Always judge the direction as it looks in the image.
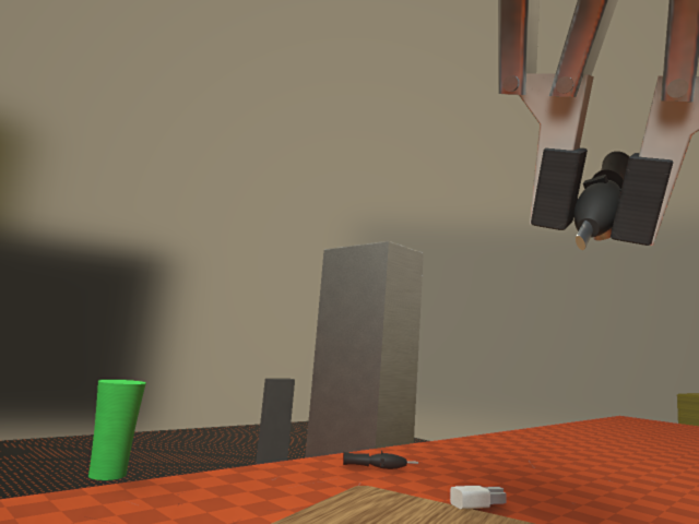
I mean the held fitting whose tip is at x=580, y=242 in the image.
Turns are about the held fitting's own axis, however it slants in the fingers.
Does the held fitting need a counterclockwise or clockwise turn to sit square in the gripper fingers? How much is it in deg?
Clockwise, 27°
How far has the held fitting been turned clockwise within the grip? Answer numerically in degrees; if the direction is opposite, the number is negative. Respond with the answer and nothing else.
-27
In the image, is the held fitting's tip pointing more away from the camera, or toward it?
Toward
